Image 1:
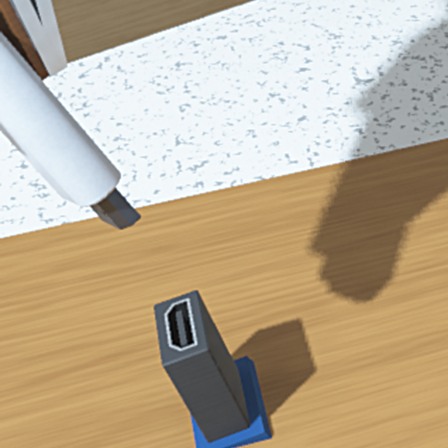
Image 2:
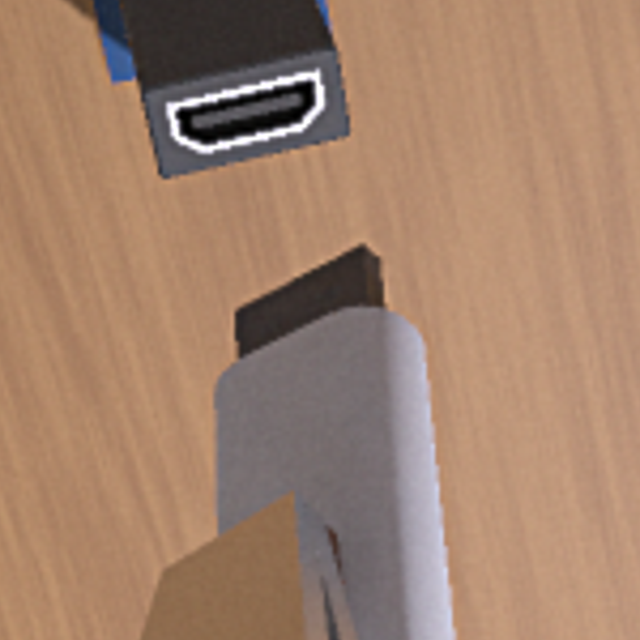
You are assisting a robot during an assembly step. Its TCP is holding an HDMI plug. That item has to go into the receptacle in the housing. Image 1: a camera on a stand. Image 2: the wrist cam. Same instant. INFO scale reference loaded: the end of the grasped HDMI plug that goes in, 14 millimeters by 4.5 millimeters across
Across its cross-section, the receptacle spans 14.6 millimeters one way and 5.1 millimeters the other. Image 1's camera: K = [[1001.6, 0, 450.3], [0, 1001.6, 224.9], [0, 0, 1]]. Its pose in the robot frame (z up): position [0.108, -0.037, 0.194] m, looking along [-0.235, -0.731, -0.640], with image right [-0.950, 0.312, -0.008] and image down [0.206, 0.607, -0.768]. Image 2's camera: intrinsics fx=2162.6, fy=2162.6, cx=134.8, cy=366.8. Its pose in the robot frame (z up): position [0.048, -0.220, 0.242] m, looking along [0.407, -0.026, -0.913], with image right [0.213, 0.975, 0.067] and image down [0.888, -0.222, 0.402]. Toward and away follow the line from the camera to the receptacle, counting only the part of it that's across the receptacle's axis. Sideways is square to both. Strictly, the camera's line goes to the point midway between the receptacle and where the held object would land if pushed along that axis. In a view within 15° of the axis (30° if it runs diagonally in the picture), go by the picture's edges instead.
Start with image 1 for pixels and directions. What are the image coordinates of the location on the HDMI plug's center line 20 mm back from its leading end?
(55, 145)

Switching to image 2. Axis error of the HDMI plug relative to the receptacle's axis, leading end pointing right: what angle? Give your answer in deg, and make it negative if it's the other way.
11

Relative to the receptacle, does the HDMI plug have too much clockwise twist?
No.

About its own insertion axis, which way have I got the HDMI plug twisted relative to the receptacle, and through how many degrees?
Counterclockwise, through 28 degrees.

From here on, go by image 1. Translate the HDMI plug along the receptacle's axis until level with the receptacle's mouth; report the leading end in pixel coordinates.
(180, 327)

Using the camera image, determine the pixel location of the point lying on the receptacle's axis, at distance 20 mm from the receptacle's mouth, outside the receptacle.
(146, 264)

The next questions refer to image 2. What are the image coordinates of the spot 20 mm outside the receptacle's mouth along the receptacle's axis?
(278, 211)

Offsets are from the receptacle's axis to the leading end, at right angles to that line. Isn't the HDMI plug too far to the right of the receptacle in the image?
Yes

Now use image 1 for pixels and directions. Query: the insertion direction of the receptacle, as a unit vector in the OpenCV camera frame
[0.18, 0.72, 0.67]

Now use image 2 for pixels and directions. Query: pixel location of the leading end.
(312, 288)

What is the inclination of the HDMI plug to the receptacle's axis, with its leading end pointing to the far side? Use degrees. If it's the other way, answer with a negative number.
-13

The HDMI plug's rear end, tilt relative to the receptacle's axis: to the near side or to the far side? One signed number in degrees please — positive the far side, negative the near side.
13

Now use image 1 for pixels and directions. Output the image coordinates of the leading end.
(120, 218)

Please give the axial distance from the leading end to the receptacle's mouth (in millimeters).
34

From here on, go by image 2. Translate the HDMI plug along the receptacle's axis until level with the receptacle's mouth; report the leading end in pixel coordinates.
(255, 113)

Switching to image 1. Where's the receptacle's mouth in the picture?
(180, 325)

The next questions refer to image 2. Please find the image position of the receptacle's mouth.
(247, 114)

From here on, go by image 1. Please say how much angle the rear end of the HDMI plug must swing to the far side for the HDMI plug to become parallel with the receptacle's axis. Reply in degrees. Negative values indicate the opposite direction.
-12
